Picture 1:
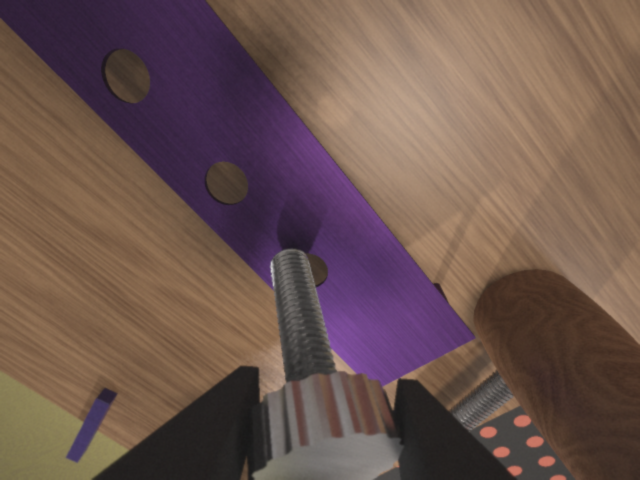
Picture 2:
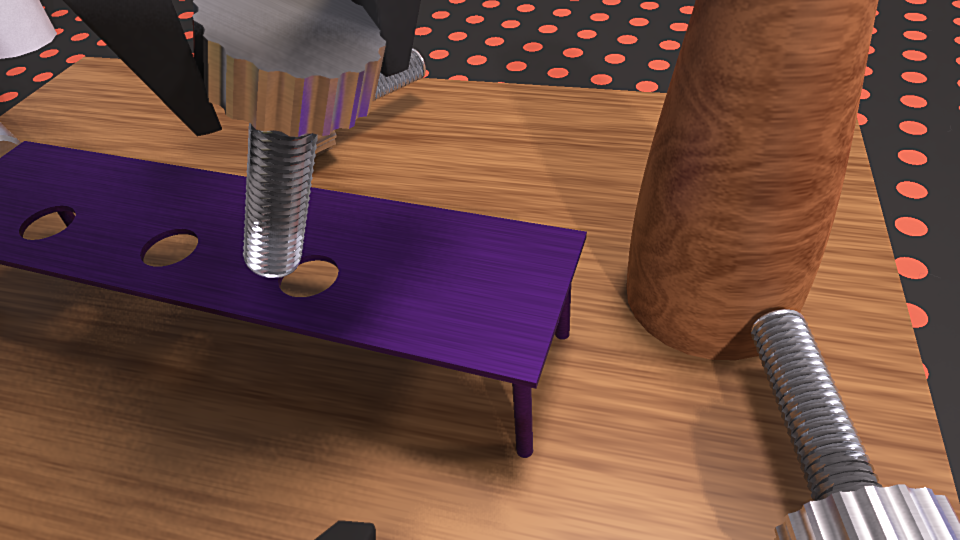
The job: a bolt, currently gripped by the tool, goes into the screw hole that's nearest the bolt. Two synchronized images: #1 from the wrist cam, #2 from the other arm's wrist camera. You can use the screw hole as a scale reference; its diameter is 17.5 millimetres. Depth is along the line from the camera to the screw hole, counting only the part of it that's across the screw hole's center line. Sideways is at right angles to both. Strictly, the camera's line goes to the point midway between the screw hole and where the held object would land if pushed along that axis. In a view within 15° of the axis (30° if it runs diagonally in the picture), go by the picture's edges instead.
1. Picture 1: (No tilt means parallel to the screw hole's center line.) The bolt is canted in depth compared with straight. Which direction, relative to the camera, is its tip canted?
Toward the camera
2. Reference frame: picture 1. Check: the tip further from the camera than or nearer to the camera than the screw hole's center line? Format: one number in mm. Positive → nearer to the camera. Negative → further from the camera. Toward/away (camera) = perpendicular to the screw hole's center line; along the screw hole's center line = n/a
+5.0
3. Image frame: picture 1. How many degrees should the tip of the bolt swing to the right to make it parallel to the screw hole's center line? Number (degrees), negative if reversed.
+18
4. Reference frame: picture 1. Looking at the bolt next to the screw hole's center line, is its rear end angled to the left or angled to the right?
Right
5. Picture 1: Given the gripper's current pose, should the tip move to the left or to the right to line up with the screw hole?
Right
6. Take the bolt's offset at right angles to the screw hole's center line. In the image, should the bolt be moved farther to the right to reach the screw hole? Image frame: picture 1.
Yes
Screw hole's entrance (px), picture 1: (308, 271)
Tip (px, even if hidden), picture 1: (289, 262)
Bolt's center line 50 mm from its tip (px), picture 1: (310, 373)
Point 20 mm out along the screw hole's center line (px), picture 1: (302, 297)
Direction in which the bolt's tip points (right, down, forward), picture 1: [-0.20, -0.61, 0.77]
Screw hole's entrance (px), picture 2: (308, 275)
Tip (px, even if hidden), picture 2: (272, 258)
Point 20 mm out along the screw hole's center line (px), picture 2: (289, 222)
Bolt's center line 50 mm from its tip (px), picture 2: (284, 120)
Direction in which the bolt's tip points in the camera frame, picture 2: [-0.29, 0.63, 0.72]
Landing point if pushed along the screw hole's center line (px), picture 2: (277, 271)
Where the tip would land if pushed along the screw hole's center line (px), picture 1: (291, 256)
